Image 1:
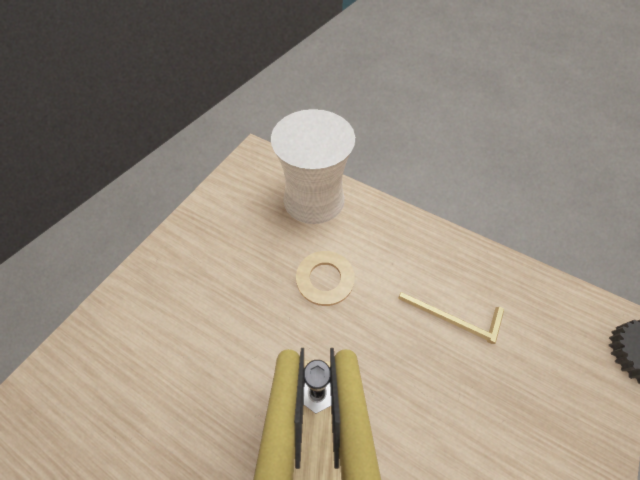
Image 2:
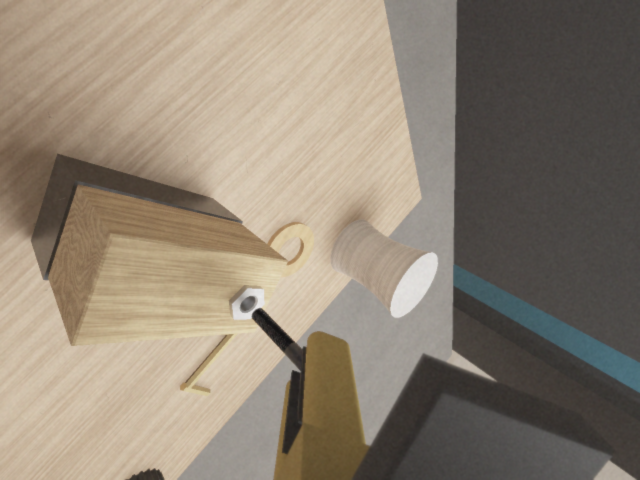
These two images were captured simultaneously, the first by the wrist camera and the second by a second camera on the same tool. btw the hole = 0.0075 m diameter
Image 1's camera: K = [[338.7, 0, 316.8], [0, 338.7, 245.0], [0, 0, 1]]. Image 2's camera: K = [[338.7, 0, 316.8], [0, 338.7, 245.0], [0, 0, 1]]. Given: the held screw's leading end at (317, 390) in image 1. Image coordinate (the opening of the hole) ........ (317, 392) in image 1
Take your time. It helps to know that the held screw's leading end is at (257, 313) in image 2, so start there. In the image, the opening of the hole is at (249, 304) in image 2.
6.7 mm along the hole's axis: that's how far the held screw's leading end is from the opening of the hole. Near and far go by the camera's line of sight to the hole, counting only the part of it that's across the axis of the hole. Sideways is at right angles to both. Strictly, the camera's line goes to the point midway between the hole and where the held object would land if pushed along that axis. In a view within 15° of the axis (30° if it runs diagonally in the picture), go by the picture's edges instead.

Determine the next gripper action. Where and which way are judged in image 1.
It's lined up and straight, so guide it straight in.
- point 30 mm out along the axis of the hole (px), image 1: (317, 381)
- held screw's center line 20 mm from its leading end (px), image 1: (317, 384)
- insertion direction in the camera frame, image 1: [0.00, 0.50, 0.86]
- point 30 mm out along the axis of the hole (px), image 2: (292, 349)
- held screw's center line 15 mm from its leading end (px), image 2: (278, 335)
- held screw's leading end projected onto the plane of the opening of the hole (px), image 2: (248, 304)
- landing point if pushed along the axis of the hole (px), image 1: (317, 392)

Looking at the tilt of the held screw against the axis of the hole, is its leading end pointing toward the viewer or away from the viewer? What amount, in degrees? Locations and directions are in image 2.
0 degrees
